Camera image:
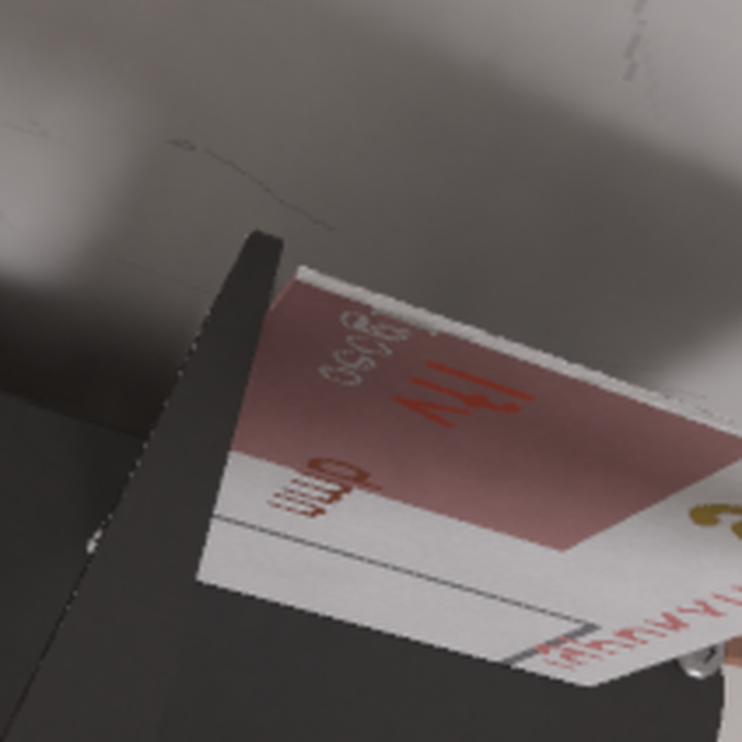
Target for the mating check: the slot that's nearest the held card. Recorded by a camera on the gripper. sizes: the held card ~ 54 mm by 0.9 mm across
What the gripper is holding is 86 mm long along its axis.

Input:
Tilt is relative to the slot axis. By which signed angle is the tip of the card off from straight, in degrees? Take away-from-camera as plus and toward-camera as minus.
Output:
-2°
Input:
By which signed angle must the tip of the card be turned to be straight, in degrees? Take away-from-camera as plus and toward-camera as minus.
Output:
+2°
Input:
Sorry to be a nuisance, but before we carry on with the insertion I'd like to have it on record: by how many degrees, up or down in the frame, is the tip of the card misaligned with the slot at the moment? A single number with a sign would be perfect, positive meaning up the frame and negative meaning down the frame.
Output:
-2°
